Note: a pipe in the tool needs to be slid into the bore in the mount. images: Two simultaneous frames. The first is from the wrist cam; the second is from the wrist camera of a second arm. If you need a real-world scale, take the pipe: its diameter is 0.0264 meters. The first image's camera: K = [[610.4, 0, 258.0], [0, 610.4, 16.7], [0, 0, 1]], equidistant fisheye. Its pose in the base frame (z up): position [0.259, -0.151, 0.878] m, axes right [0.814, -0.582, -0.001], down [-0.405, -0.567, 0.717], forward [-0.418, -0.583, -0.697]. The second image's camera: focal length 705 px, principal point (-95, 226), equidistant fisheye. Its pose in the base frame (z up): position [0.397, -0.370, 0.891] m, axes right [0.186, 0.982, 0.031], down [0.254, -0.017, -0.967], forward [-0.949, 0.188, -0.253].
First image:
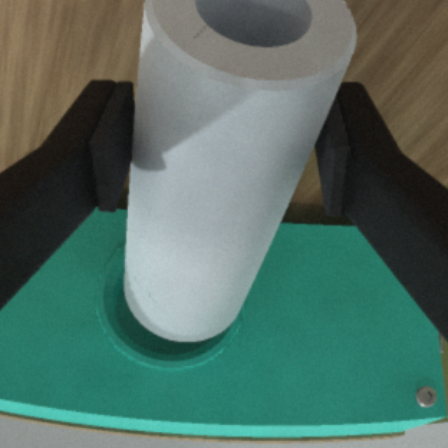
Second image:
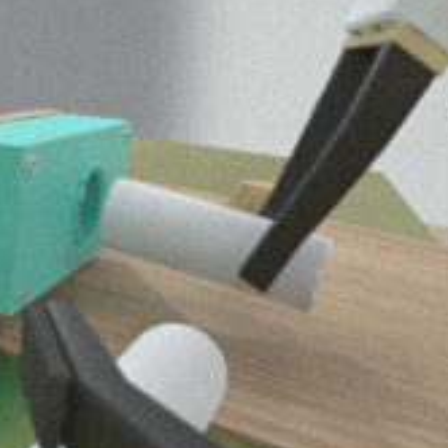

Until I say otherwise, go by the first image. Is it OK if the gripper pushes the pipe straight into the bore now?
No. Tilt the pipe's rear end 2° to the left and 6° nearer to the camera, pivoting on its tip. Move the pipe 2.8 mm to the left. Then push it straight in.
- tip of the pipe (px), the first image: (184, 286)
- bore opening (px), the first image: (170, 297)
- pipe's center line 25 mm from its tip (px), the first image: (197, 233)
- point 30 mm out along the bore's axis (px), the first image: (174, 251)
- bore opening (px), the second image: (93, 207)
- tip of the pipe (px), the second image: (112, 212)
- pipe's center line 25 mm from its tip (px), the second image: (175, 231)
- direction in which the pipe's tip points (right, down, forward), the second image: [-0.80, -0.27, 0.54]
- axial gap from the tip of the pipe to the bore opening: 8.8 mm
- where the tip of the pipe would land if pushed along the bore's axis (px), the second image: (90, 209)
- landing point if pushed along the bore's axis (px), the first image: (182, 298)

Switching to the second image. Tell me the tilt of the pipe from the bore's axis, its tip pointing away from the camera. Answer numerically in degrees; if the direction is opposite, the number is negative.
1
